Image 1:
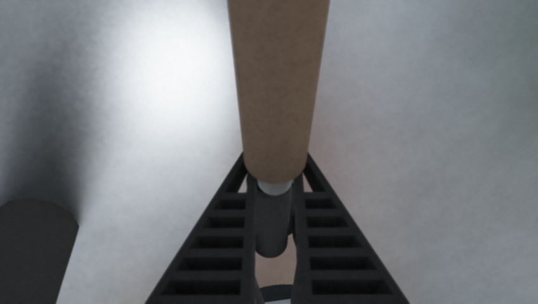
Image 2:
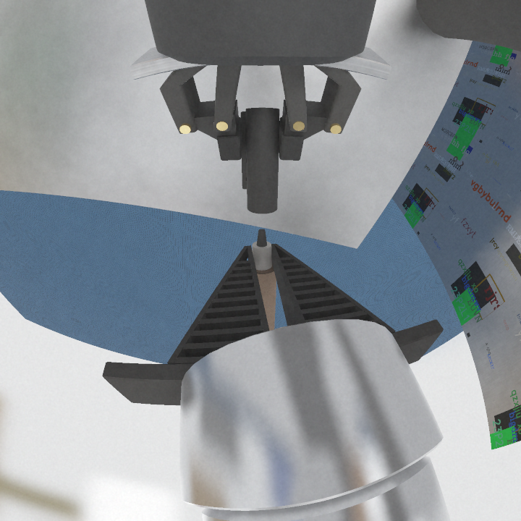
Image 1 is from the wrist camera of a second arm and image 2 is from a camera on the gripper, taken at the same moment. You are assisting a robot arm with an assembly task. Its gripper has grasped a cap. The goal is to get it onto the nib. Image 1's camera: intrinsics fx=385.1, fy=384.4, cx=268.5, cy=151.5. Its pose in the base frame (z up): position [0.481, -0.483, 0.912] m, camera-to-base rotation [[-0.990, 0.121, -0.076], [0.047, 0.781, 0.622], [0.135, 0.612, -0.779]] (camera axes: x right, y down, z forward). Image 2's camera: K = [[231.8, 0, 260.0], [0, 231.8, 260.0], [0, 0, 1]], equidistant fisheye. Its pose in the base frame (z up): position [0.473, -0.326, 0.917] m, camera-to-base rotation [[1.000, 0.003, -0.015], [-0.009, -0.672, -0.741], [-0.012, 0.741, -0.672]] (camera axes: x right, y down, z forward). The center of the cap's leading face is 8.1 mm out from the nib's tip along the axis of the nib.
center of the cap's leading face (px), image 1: (269, 178)
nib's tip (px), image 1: (274, 192)
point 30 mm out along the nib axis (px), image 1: (273, 230)
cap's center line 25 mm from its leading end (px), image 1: (269, 213)
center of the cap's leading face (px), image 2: (262, 208)
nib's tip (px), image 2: (261, 230)
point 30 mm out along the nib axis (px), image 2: (261, 169)
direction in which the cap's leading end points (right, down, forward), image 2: [0.00, 0.84, 0.54]
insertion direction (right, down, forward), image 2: [0.00, 0.87, 0.49]
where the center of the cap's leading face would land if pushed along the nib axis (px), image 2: (262, 223)
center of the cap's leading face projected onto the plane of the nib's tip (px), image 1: (269, 165)

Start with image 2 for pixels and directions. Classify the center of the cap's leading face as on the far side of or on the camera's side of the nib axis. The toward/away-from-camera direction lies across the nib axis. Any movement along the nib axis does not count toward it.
far side

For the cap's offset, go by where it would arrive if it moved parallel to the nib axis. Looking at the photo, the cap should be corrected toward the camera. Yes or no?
Yes

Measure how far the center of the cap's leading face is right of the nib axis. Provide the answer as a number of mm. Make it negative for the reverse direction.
0

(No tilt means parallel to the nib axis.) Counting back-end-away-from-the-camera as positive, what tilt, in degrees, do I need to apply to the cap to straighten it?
3.5 degrees
